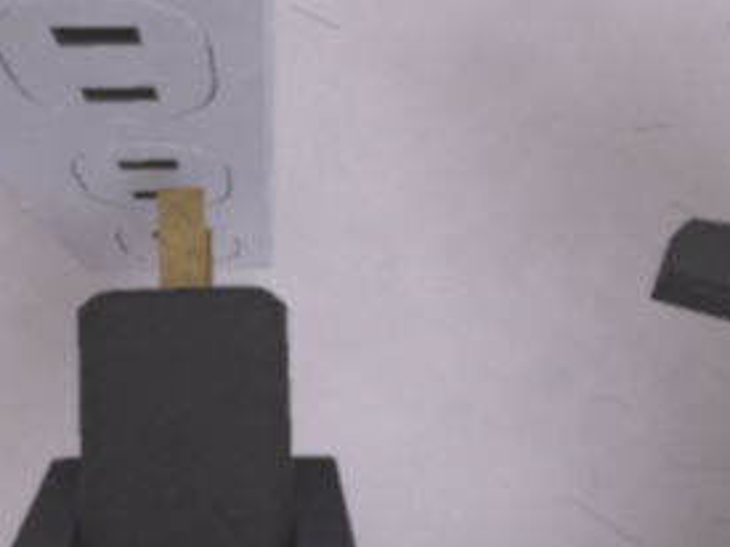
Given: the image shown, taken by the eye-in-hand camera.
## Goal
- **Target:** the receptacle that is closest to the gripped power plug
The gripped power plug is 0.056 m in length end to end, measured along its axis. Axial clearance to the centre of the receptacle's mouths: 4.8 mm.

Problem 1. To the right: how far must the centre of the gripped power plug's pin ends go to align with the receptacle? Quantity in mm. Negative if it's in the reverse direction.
-4.5
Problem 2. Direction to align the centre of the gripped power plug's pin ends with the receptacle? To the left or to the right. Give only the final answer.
left
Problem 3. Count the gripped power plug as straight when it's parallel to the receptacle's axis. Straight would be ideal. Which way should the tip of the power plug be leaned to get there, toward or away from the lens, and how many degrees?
Toward the lens, 8°
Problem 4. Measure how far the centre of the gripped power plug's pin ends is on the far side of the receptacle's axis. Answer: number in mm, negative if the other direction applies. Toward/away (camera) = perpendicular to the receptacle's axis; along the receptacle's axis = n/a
-2.2
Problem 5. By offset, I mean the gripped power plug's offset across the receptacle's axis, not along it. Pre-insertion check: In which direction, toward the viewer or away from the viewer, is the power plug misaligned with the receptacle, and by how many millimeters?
Toward the viewer, 2.2 mm
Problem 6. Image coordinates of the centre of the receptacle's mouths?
(154, 180)
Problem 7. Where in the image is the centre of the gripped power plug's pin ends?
(186, 210)
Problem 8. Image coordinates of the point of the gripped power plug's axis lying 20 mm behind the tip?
(189, 346)
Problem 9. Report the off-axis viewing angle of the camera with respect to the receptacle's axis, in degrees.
71
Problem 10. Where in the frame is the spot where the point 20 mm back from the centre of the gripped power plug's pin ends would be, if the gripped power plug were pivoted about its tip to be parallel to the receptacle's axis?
(189, 351)
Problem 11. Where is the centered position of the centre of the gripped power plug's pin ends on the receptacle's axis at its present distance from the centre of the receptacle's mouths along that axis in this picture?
(155, 214)
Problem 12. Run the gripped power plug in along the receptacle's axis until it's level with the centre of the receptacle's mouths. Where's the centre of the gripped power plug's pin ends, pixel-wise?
(185, 176)
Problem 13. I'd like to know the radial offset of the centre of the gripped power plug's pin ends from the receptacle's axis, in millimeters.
5.0
